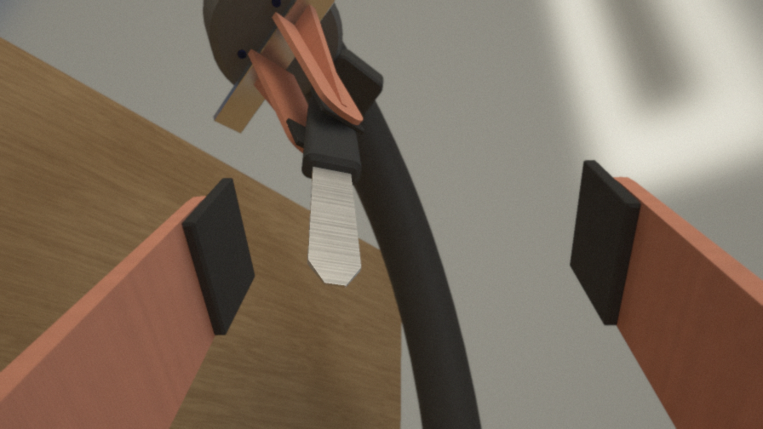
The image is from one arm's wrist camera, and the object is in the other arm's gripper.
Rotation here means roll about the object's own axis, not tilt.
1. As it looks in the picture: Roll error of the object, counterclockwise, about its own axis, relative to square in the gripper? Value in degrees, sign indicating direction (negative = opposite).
25

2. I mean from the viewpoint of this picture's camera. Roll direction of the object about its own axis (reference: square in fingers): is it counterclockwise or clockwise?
counterclockwise

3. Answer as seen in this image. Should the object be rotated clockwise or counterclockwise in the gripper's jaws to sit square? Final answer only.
clockwise

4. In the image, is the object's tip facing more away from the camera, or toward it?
toward

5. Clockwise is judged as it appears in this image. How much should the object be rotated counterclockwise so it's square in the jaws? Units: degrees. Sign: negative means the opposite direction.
-25
